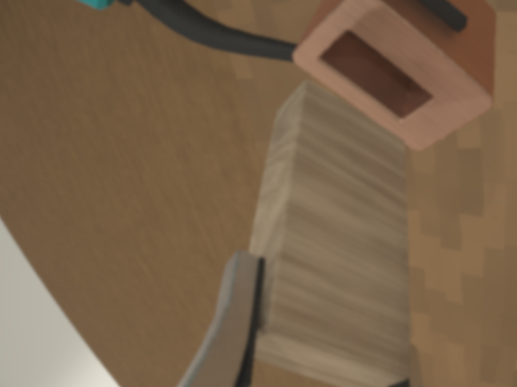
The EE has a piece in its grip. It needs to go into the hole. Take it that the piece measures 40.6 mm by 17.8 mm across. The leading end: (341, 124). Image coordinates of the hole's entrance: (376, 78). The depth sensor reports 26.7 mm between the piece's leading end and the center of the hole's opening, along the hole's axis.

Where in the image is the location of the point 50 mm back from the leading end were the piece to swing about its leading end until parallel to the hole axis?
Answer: (300, 246)
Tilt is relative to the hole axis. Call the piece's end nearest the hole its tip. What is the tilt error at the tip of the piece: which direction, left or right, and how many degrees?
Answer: Left, 9°
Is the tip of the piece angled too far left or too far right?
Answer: Too far left
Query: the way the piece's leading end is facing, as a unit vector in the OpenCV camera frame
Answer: [0.06, -0.86, 0.50]
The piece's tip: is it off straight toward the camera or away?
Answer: Away, by 5°.
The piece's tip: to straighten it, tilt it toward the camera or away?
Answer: Toward, by 5°.
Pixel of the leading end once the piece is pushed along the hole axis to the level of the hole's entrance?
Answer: (358, 76)
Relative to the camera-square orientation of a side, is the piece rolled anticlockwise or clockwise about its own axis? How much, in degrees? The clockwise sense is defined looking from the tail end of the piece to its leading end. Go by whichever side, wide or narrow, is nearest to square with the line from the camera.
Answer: clockwise, 34 degrees
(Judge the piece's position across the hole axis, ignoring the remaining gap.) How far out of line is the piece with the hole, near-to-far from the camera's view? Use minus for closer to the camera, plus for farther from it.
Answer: +1.9 mm
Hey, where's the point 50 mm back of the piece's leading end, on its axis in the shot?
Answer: (332, 244)
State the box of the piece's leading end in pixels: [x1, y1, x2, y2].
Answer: [280, 80, 400, 163]
